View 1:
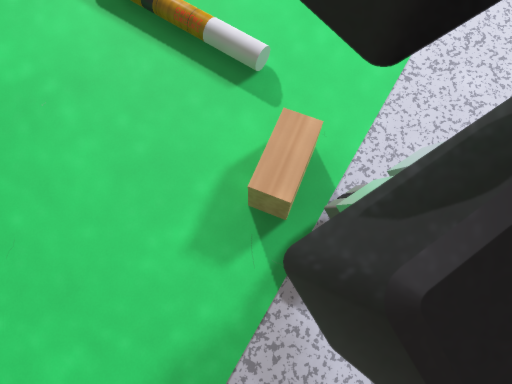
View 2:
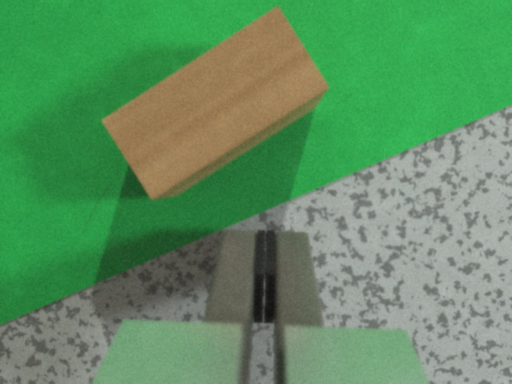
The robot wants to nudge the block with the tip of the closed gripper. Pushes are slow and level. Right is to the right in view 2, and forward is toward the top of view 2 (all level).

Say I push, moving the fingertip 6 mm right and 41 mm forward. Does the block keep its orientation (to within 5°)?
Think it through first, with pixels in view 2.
The push goes from (265, 252) to (288, 98).
In view 2, it goes mostly up.
The center of mass is at (220, 113).
The push's line passes right of the center of mass.
Pushing up, right of the center of mass, turns it counterclockwise.
Answer: No.
